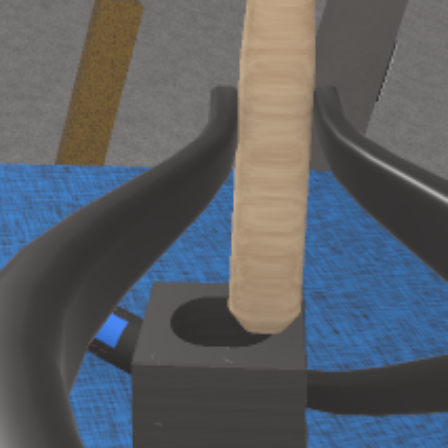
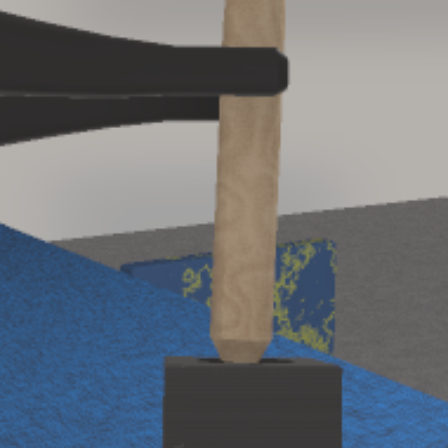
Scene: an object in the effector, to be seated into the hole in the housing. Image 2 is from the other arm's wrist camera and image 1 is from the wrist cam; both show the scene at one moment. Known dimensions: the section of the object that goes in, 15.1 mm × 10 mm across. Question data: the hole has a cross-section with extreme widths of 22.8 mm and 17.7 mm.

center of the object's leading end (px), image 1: [263, 325]
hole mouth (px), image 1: [223, 320]
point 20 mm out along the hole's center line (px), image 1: [224, 232]
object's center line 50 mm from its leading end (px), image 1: [276, 93]
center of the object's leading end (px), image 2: [239, 360]
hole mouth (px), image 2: [244, 360]
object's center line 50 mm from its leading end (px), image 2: [251, 70]
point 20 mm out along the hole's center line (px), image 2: [245, 250]
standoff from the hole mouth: 0.4 mm
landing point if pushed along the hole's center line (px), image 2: [239, 362]
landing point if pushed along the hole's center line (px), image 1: [263, 326]

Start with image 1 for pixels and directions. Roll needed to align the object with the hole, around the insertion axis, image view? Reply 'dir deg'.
cw 3.2

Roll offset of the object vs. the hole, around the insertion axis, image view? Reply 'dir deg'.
ccw 3.2

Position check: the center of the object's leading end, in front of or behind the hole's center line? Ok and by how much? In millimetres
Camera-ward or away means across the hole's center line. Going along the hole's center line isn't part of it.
in front, 2.0 mm

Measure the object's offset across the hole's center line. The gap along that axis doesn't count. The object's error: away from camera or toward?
Toward the camera.

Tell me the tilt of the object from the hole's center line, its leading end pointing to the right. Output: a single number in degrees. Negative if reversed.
-2.4

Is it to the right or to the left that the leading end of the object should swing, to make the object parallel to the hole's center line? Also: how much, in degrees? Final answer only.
right, 2.4°

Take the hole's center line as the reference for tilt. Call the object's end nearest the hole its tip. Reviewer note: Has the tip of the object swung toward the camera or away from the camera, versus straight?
The tip has swung 1.7° toward the camera.

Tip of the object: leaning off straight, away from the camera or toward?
Toward

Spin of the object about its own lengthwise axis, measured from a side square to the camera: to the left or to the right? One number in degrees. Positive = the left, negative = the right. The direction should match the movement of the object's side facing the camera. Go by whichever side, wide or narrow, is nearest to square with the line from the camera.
-3.6

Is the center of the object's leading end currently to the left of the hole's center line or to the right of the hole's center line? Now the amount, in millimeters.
right, 8.4 mm

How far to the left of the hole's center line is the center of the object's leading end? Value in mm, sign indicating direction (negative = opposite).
-8.4

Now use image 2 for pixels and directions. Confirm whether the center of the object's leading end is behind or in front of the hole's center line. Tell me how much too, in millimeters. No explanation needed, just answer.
in front, 8.6 mm

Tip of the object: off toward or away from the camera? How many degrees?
Away, 2.1°

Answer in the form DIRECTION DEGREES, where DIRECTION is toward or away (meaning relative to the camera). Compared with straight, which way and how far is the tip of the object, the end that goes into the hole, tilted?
away 2.1
